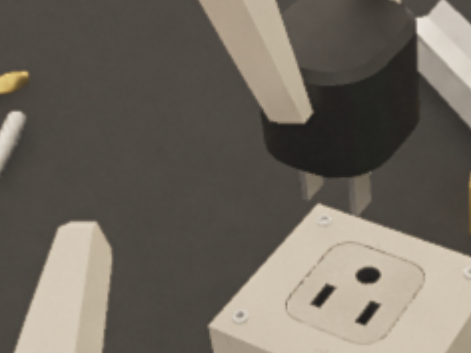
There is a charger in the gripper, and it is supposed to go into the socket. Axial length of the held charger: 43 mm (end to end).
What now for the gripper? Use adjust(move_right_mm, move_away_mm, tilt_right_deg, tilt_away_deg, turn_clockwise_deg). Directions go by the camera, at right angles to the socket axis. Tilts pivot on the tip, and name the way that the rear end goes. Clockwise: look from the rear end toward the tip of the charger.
adjust(-0.2, -0.8, 0, 1, 0)
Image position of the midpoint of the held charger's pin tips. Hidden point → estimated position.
(348, 187)
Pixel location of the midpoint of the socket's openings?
(356, 290)
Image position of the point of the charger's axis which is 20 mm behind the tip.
(342, 117)
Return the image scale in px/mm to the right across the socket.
4.1
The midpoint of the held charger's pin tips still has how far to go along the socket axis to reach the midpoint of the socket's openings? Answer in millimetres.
32.5 mm
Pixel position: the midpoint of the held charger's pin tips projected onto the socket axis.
(348, 189)
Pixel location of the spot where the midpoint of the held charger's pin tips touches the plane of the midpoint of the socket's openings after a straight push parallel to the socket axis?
(356, 288)
